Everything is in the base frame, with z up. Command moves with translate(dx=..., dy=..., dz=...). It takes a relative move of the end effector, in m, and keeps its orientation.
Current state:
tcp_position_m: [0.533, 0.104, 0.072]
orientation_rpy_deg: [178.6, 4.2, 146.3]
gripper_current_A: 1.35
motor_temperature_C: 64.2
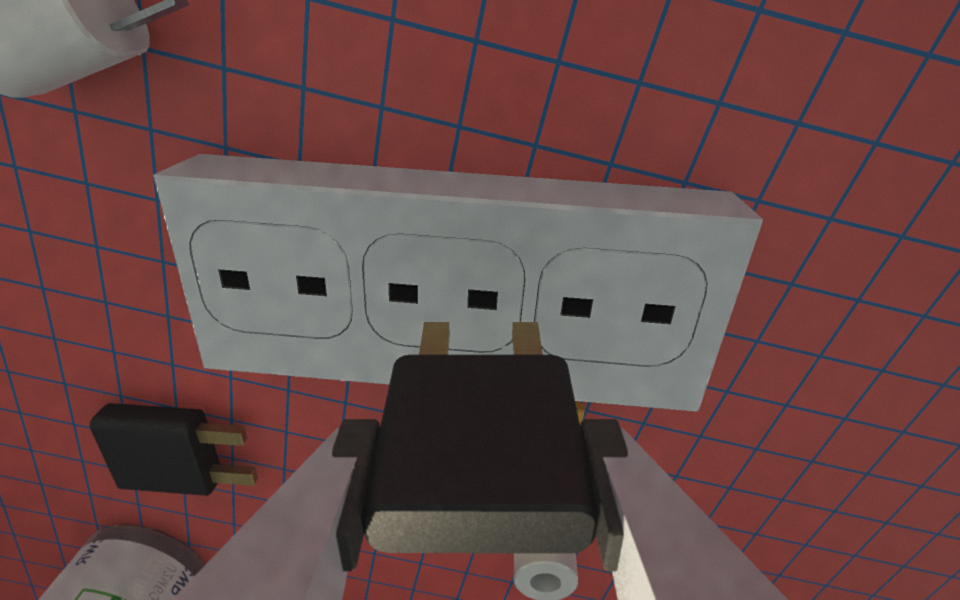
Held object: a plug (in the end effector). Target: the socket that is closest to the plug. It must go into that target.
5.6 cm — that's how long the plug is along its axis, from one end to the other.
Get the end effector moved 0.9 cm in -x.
translate(dx=-0.009, dy=0.000, dz=0.000)
